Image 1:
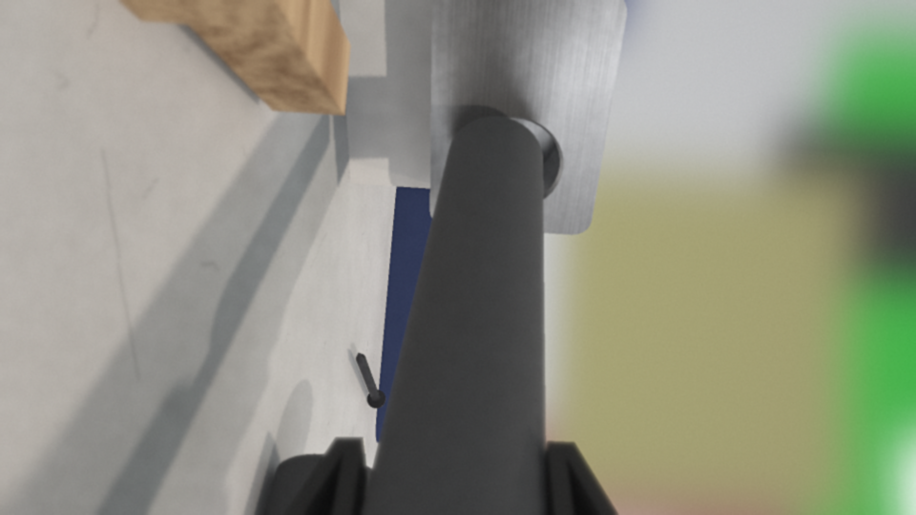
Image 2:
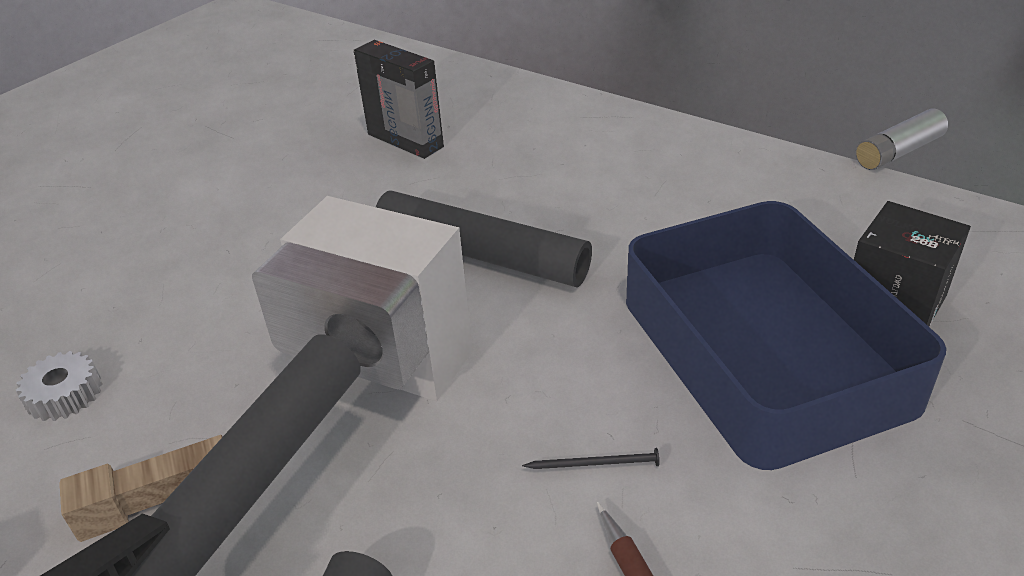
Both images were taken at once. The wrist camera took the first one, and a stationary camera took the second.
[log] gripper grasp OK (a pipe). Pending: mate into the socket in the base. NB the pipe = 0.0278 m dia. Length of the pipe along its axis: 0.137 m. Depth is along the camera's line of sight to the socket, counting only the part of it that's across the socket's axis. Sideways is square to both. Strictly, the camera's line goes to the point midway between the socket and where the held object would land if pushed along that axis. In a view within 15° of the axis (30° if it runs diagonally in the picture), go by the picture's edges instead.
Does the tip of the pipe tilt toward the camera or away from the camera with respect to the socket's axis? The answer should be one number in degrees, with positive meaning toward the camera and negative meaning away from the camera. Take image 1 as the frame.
-1

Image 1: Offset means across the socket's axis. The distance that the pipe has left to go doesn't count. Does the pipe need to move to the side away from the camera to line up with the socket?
Yes

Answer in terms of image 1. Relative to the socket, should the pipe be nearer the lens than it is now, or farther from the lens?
Farther

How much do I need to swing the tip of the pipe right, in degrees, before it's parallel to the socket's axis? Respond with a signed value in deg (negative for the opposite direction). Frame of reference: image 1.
-2

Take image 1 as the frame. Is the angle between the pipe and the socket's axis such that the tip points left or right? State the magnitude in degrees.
right, 2°

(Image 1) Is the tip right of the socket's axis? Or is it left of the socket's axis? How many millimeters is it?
left, 5 mm

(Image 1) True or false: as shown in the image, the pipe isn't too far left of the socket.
False
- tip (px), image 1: (495, 160)
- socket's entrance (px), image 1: (510, 165)
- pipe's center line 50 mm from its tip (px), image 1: (484, 257)
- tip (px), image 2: (335, 357)
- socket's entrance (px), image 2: (353, 340)
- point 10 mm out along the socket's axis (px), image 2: (341, 354)
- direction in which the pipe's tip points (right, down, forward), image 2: [0.44, -0.62, 0.66]
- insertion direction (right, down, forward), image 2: [0.42, -0.60, 0.68]
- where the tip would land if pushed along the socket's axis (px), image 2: (345, 345)
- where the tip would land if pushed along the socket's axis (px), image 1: (495, 147)
